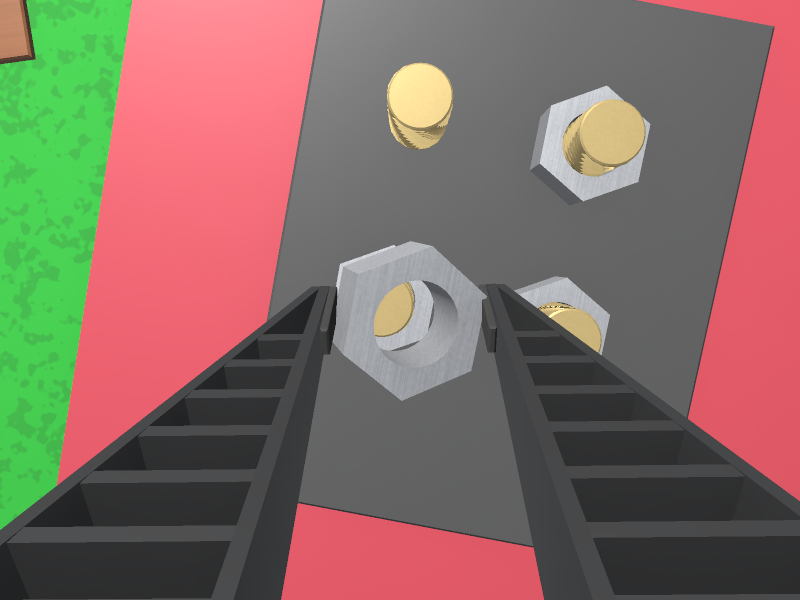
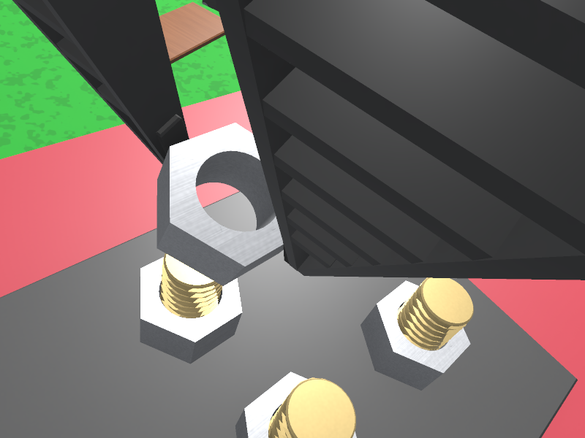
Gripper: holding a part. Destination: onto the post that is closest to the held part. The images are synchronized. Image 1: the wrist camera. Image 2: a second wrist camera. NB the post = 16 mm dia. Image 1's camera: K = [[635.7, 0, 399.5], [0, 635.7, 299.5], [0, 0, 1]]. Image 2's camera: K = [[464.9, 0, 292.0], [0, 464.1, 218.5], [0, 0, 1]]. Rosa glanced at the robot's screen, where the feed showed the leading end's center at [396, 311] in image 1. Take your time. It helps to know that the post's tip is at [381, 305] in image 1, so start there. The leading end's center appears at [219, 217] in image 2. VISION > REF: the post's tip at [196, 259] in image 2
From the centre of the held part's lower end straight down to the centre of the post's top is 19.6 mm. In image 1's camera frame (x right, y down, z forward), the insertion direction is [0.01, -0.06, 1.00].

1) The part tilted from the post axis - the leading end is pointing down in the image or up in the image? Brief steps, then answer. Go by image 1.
Leading end at [396, 311]
10 mm back along its center line: [411, 320]
If it were straight, that would be at [395, 316]
The difference has a component of 5.0 px down in the image
At about 5.22 px/mm, that's 5.0 / 5.22 = 1.0 mm
Its tail end leans asin(1.0 / 10) = 6° that way, so its leading end points up in the image
Final answer: up
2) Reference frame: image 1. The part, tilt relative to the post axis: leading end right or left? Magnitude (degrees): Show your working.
Leading end at [396, 311]
10 mm back along its center line: [411, 320]
If it were straight, that would be at [395, 316]
The difference has a component of 15.5 px right
At about 5.24 px/mm, that's 15.5 / 5.24 = 3.0 mm
Its tail end leans asin(3.0 / 10) = 17° that way, so its leading end points left
Final answer: left, 17°
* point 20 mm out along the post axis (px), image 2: [205, 205]
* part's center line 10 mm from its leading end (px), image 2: [234, 198]
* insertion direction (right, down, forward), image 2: [-0.25, 0.63, 0.73]
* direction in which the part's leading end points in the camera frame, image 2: [-0.41, 0.38, 0.83]
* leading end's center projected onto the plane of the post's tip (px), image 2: [208, 269]
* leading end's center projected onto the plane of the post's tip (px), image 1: [397, 304]
